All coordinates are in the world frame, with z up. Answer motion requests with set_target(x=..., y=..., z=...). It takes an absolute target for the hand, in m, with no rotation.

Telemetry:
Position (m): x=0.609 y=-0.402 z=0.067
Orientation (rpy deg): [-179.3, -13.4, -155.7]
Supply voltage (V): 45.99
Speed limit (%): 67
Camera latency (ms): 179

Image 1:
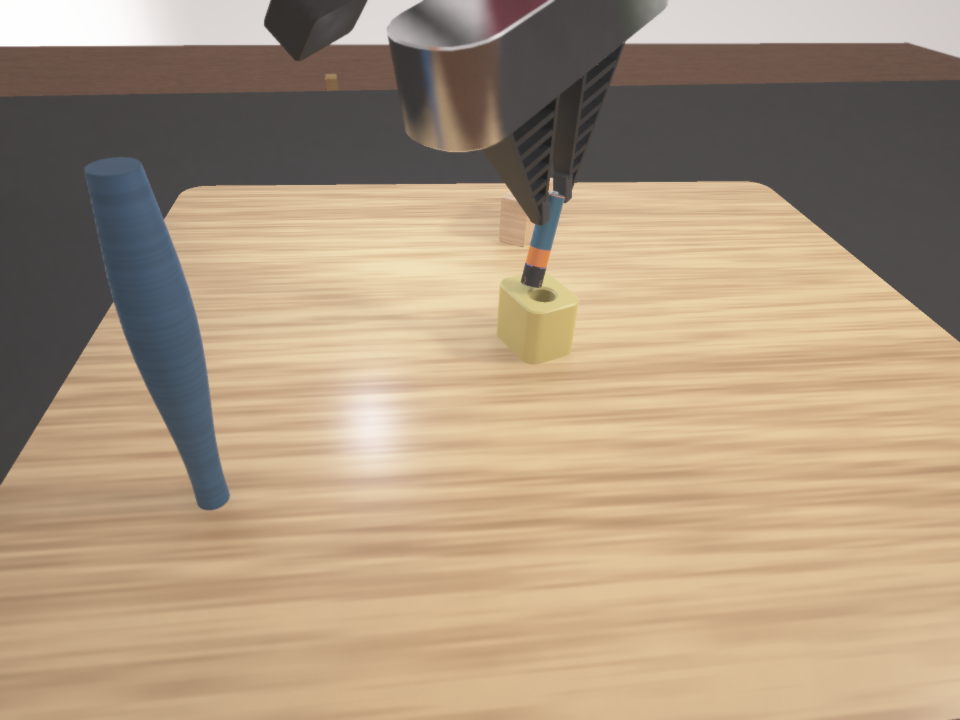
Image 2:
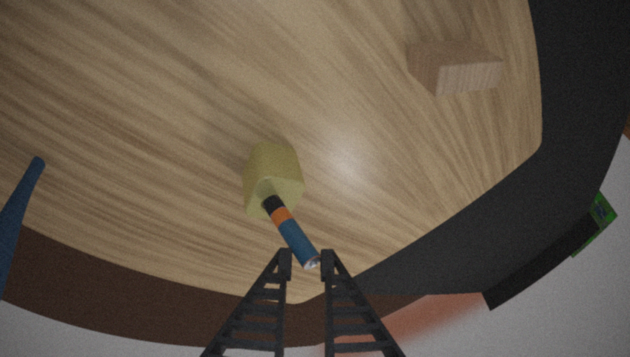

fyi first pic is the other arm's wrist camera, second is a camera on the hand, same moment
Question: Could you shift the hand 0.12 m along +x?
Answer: set_target(x=0.729, y=-0.402, z=0.067)

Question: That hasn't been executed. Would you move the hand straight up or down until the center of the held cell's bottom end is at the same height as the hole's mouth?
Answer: set_target(x=0.609, y=-0.402, z=0.064)
